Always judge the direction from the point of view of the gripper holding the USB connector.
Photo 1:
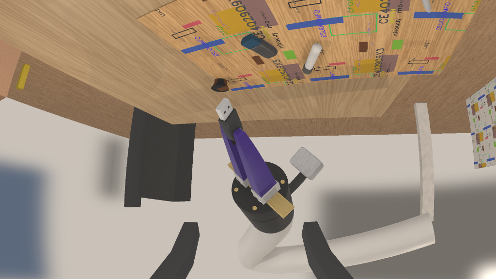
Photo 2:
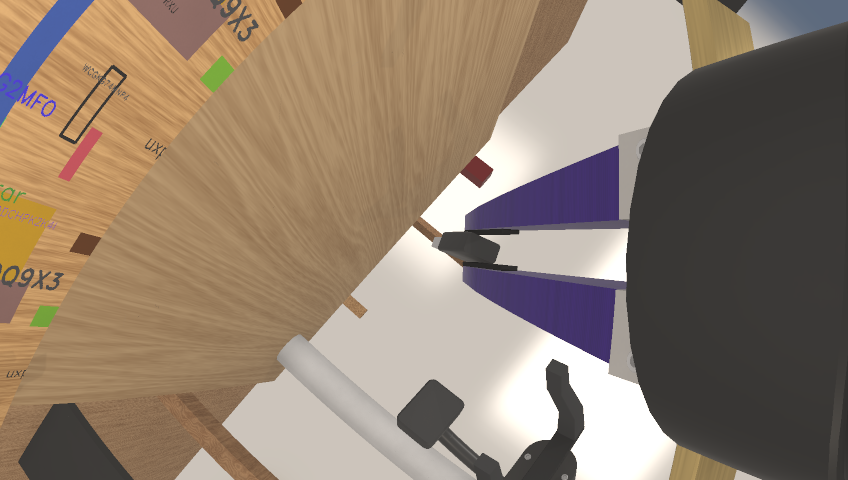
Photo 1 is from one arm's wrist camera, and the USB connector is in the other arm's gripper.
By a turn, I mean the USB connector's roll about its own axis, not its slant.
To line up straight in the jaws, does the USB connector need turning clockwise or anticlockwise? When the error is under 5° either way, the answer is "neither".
anticlockwise

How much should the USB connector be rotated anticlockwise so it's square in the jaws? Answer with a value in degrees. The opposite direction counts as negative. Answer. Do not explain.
19
